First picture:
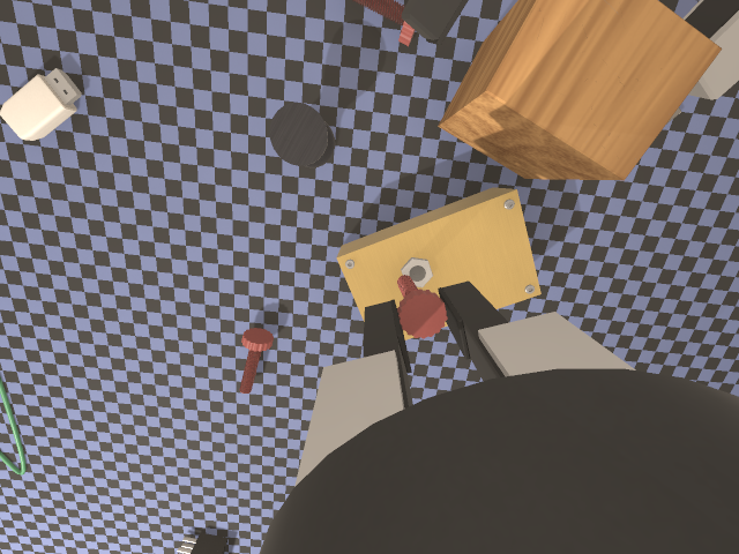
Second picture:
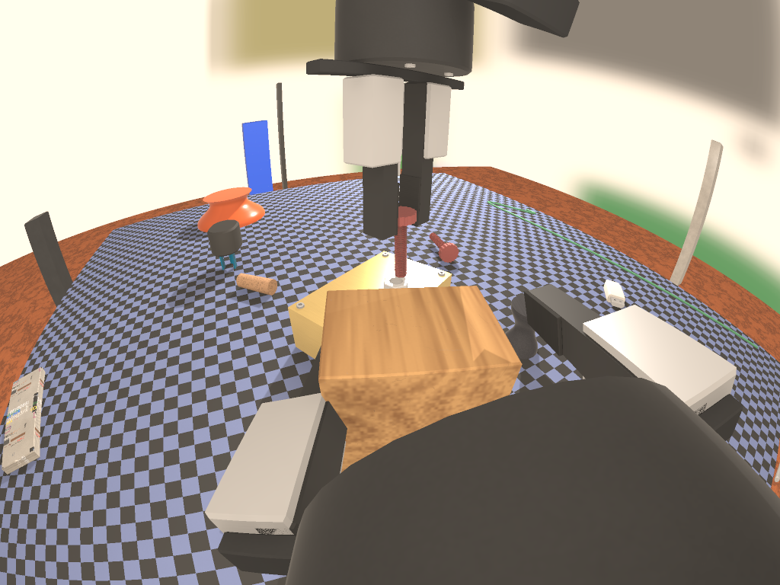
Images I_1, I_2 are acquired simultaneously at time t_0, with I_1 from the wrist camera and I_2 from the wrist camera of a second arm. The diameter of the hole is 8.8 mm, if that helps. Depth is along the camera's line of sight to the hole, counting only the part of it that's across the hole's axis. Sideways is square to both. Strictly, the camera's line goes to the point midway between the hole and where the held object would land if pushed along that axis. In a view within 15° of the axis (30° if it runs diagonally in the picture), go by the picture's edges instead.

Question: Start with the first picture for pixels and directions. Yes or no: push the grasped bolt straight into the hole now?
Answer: No. Swing the grasped bolt's tail end 3.5 degrees to the left, pivoting on its tip. Shift the grasped bolt 7.9 mm to the right and 1.4 mm toward the viewer. Then slide it straight in.
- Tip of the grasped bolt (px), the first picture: (404, 281)
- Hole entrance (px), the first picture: (417, 273)
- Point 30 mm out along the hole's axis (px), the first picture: (427, 294)
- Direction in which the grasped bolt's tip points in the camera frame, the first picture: [-0.06, -0.29, 0.95]
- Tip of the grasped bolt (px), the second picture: (400, 274)
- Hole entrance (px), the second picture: (396, 280)
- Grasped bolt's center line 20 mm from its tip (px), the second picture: (400, 247)
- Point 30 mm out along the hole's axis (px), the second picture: (397, 237)
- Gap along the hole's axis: 0.4 mm
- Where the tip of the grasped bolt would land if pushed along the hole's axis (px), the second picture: (400, 275)
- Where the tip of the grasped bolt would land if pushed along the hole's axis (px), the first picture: (404, 281)
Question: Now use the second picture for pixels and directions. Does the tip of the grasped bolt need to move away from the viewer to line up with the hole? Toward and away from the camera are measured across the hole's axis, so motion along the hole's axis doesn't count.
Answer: No
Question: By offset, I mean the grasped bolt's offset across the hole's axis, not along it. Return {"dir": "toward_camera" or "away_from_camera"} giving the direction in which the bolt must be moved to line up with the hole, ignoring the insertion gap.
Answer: {"dir": "toward_camera"}
